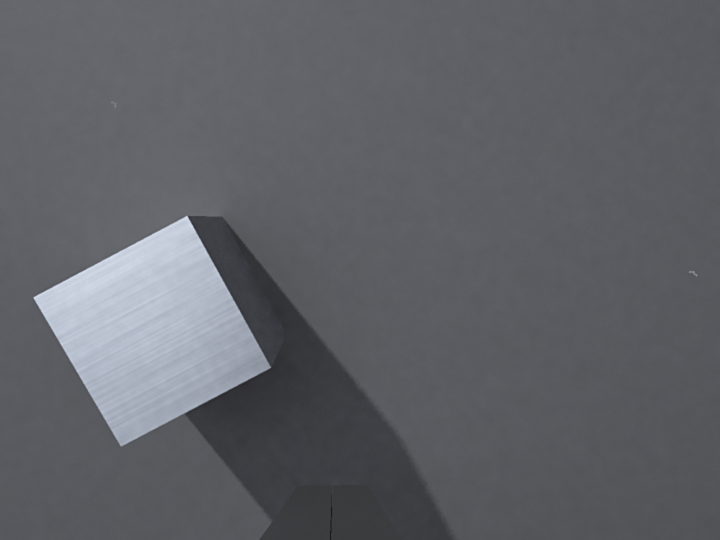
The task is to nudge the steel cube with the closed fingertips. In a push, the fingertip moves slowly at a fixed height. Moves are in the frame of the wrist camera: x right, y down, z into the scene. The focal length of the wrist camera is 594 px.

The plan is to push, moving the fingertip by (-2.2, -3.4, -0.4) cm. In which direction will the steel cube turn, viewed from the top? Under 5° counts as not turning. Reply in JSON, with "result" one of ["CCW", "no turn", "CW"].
{"result": "CCW"}

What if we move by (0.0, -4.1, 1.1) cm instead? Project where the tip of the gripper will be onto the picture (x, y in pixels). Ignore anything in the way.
(334, 295)
